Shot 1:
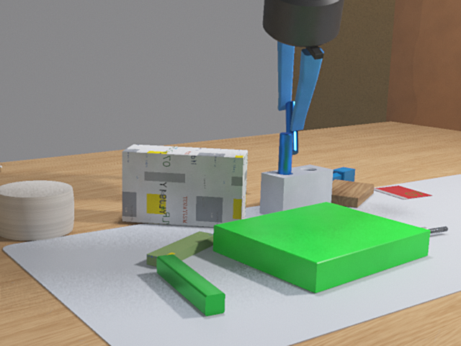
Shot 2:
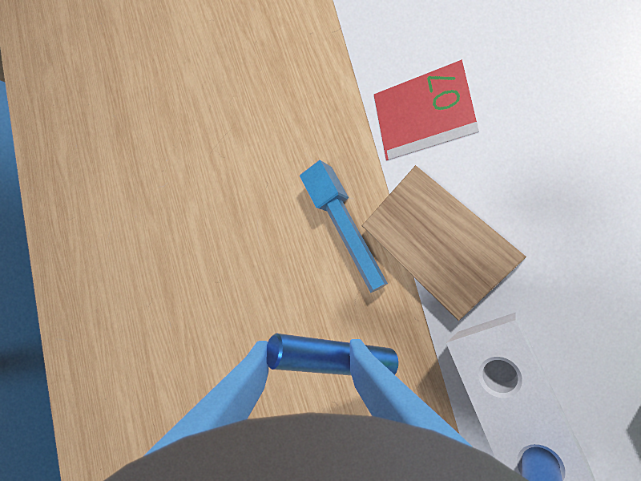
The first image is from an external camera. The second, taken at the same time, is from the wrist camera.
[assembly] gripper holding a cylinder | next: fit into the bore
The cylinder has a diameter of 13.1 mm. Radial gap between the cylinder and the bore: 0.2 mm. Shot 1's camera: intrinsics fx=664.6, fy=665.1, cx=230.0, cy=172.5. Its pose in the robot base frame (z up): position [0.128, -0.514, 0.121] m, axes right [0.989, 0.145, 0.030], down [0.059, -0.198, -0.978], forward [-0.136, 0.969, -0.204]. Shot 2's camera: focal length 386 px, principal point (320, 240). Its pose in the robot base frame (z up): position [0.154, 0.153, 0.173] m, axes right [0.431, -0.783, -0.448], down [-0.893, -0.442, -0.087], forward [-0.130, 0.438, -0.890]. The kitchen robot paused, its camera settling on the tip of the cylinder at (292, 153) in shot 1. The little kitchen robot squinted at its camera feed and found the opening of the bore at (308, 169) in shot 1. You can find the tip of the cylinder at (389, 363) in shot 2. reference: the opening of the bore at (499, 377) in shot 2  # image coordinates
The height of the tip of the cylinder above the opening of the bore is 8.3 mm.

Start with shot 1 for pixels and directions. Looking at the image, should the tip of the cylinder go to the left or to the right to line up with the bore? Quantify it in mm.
Right, 17 mm

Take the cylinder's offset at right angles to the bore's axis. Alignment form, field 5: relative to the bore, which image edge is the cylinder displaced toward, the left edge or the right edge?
Left edge

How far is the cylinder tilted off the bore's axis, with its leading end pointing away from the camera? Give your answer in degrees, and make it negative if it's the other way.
-33

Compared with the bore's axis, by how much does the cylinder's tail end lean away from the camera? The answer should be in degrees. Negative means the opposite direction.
33

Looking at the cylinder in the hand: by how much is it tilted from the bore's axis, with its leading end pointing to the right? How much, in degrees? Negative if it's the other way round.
4

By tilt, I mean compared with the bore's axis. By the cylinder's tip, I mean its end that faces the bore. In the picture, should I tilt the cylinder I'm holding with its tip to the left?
Yes

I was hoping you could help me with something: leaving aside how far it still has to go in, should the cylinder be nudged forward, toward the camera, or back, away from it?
forward

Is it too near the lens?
No
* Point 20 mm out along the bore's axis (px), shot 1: (309, 149)
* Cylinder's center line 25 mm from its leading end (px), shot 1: (292, 131)
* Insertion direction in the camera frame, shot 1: [-0.03, 0.98, 0.20]
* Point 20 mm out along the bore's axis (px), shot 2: (497, 389)
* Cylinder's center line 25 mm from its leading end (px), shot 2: (344, 358)
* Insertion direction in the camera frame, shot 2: [0.45, 0.09, 0.89]
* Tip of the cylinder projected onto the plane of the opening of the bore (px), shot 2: (394, 359)
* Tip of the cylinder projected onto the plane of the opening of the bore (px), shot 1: (292, 160)

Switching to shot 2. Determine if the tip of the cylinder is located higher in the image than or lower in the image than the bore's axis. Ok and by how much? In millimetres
Higher, 3 mm

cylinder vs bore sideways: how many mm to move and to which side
44 mm, right
